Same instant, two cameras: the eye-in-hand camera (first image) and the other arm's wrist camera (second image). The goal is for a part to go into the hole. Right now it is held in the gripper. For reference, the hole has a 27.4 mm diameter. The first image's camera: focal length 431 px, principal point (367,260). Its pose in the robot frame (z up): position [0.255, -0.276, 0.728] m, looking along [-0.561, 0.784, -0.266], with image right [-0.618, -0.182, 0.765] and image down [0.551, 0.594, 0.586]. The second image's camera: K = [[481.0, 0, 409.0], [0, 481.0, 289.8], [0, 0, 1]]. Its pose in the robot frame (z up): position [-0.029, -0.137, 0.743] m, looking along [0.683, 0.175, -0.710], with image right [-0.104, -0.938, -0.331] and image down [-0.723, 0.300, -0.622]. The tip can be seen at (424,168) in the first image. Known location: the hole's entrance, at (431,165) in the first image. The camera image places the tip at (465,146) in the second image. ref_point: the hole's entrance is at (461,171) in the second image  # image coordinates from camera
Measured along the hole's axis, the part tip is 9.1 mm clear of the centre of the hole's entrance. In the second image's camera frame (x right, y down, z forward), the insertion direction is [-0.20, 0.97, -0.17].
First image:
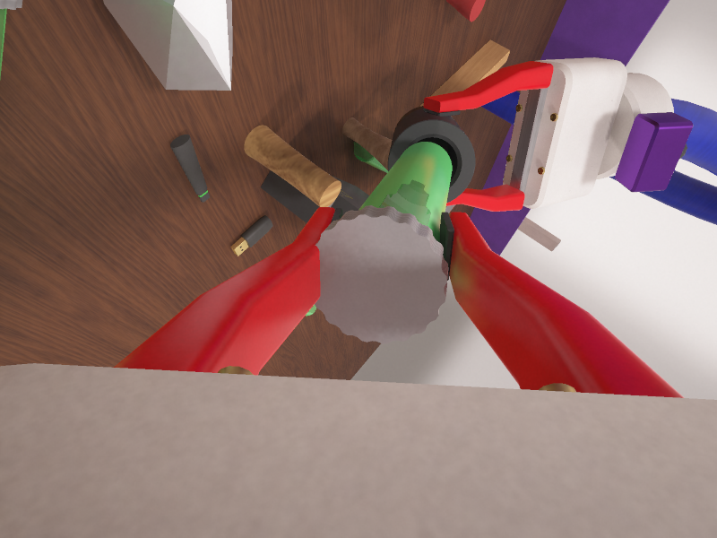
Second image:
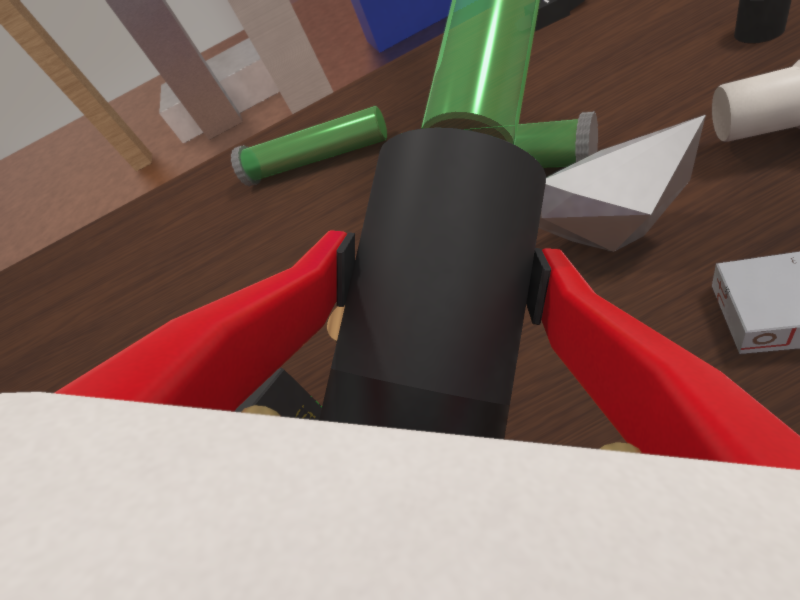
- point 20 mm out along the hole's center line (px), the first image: (433,174)
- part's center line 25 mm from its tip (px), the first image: (419,180)
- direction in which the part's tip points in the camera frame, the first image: [0.21, -0.40, 0.89]
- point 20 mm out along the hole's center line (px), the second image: (473,104)
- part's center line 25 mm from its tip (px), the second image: (480,75)
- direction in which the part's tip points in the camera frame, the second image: [-0.21, 0.93, -0.29]
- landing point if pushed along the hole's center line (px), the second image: (459,176)
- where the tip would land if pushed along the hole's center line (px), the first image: (424,164)
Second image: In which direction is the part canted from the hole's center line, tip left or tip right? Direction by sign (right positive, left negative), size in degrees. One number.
-0.6
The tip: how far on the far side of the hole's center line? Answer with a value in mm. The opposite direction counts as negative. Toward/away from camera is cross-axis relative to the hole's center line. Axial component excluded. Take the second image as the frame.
4
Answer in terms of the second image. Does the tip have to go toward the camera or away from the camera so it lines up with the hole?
toward
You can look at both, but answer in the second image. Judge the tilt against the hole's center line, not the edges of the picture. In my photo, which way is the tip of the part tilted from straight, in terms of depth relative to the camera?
Toward the camera
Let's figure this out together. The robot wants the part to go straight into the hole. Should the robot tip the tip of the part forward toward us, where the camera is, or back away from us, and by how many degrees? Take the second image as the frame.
Back away from us, 7.1 degrees.
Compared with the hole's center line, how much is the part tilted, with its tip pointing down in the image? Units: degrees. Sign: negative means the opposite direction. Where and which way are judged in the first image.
0.8
